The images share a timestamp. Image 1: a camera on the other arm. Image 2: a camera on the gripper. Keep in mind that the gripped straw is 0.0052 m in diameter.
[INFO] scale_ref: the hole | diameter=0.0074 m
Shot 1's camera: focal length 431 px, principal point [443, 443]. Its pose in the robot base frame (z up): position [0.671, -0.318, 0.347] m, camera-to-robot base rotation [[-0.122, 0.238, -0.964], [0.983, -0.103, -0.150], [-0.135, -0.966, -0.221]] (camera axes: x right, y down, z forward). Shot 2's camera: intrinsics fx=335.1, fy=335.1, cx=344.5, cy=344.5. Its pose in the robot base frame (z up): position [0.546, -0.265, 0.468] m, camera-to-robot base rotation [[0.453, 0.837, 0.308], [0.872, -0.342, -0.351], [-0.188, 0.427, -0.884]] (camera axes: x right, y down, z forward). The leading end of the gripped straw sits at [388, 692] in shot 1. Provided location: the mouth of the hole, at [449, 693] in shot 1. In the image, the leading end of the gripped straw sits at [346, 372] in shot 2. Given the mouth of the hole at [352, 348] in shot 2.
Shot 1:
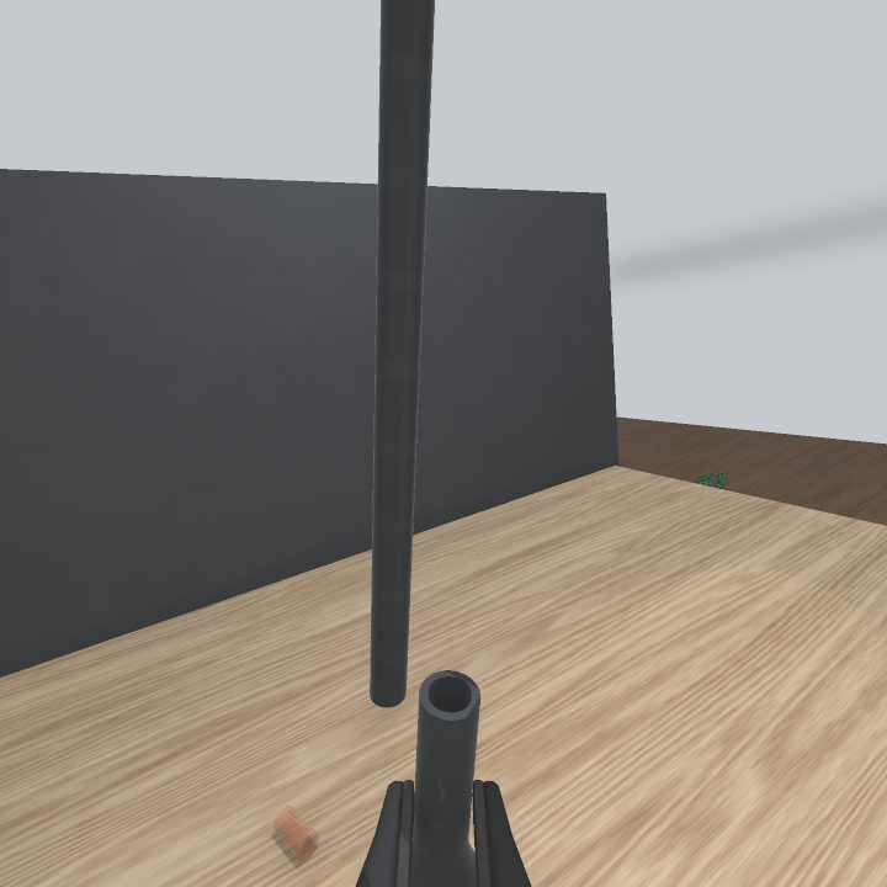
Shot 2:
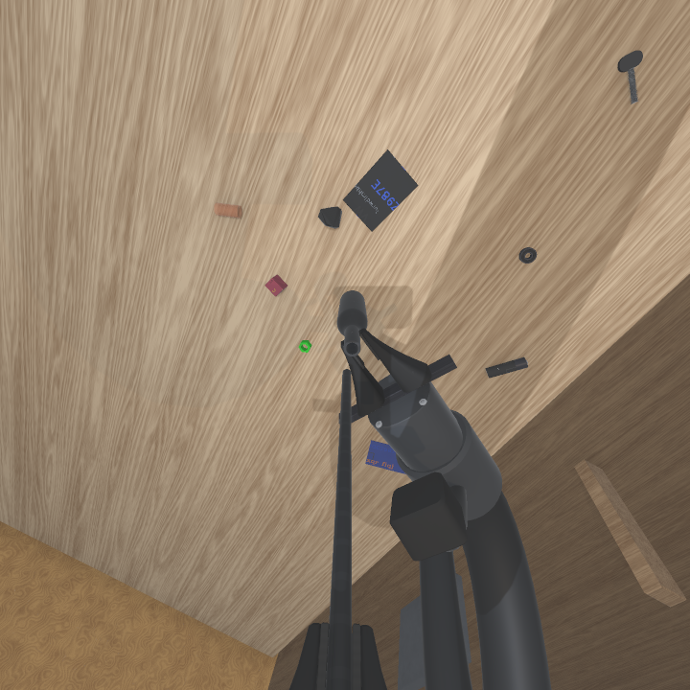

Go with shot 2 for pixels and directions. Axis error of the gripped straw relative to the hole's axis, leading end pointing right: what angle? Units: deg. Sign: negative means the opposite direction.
0
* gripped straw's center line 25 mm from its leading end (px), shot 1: [392, 531]
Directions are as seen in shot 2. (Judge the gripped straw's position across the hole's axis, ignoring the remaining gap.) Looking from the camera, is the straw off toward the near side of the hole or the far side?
Far side
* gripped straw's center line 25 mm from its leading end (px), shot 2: [346, 393]
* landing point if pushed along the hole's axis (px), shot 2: [347, 367]
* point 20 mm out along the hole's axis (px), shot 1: [457, 587]
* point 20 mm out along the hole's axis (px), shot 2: [352, 362]
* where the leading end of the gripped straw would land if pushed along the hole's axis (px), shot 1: [387, 737]
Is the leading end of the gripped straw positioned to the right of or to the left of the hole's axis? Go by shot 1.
left
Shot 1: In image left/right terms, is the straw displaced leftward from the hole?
Yes
